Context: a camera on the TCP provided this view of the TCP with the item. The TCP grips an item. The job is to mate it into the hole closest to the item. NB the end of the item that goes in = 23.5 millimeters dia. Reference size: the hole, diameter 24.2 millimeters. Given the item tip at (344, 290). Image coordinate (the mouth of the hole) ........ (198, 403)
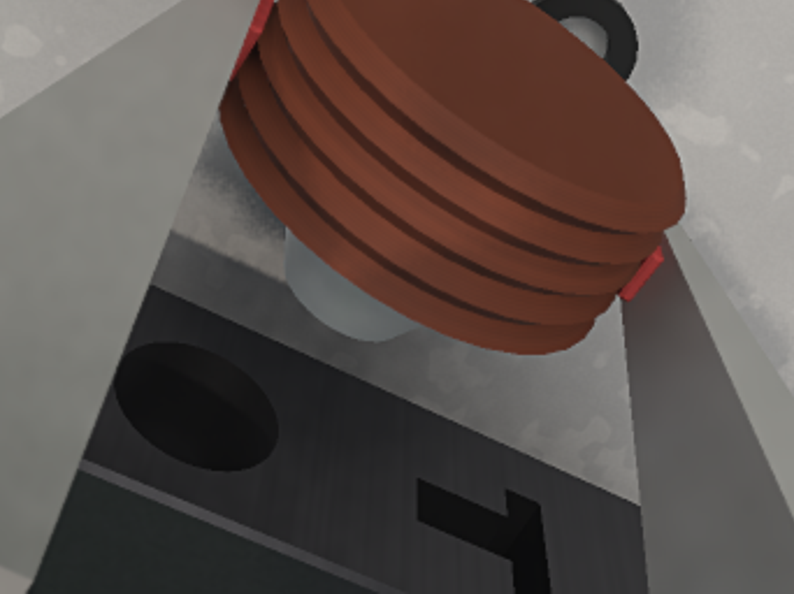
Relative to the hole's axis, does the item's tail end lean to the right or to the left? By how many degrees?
3° right
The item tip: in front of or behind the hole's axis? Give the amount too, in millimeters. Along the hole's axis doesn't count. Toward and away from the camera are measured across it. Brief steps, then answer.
Tip at (344, 290), hole at (198, 403)
Gap along the axis ≈ 27.3 mm
Pushed straight in, it lands at (248, 445)
Its miss has a component of 10.6 px toward the viewer
Scale that way ≈ 4.67 px/mm
Offset = 10.6 / 4.67 = 2.3 mm
=> 2.3 mm in front
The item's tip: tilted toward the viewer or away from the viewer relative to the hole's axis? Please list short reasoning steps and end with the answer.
Tip at (344, 290)
30 mm back along its center line: (469, 114)
If it were straight, that would be at (459, 102)
The difference has a component of 3.8 px toward the viewer
At about 2.65 px/mm, that's 3.8 / 2.65 = 1.4 mm
Its tail end leans asin(1.4 / 30) = 3° that way, so its tip points away from the viewer
=> Away
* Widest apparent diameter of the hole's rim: 177 px
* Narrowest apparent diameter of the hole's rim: 112 px
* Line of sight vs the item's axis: 59°
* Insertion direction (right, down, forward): [-0.50, 0.83, 0.25]
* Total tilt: 4°
